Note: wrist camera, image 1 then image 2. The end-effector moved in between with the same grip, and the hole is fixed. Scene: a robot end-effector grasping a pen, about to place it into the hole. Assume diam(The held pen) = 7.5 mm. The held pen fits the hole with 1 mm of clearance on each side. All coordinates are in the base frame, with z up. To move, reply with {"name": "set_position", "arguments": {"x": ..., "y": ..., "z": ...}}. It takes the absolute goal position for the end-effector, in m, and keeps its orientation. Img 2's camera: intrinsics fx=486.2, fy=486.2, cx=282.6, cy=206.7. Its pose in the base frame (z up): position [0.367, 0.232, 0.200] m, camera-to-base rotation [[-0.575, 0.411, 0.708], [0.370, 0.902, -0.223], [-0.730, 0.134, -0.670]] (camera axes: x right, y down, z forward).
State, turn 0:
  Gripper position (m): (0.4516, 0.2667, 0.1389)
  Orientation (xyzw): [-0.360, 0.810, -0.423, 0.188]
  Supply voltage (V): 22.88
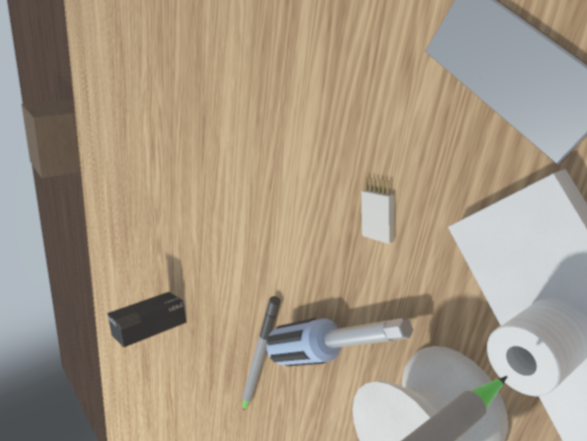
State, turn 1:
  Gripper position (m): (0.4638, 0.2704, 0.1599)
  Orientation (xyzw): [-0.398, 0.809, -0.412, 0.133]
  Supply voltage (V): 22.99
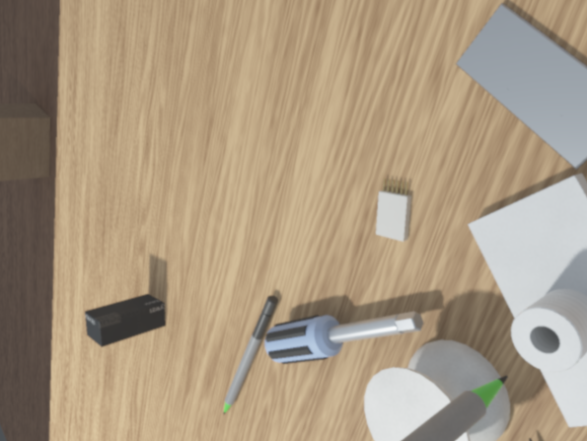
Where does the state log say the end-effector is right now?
(0.4638, 0.2704, 0.1599)
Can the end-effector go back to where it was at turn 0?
{"name": "set_position", "arguments": {"x": 0.4516, "y": 0.2667, "z": 0.1389}}
